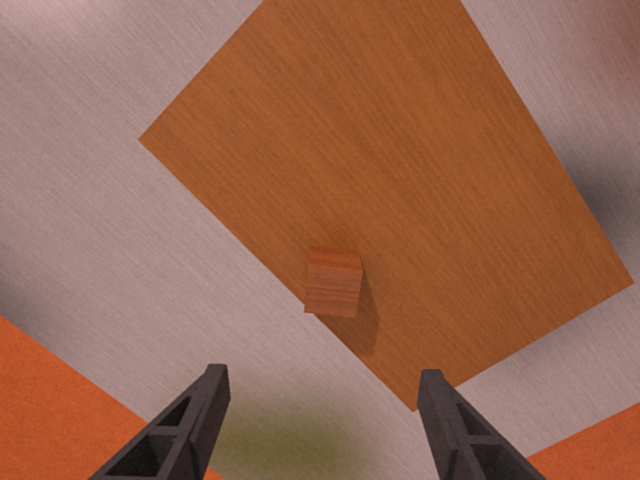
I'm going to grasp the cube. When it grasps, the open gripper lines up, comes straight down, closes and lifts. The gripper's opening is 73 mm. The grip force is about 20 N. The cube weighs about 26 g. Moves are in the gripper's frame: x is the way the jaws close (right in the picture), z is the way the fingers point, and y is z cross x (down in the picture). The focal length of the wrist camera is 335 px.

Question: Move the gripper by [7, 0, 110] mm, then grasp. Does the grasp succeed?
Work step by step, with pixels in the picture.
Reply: Open fingertips: [284, 262] and [389, 265]
Their height above the table: 16 mm
Way in: clear.
The fingers overlap it by 19 mm from their tips.
Width at the pads: 35 mm
Once gripped, the pads press on it head-on.
Weight: about 26 g
Center of mass: [332, 280], 14 mm horizontally from the middle of where it's gripped
The pads can hold that.
Answer: Yes.

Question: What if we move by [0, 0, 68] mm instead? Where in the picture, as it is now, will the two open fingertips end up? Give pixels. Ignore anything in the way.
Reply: [262, 293] and [388, 296]

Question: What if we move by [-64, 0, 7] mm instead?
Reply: [78, 365] and [255, 369]
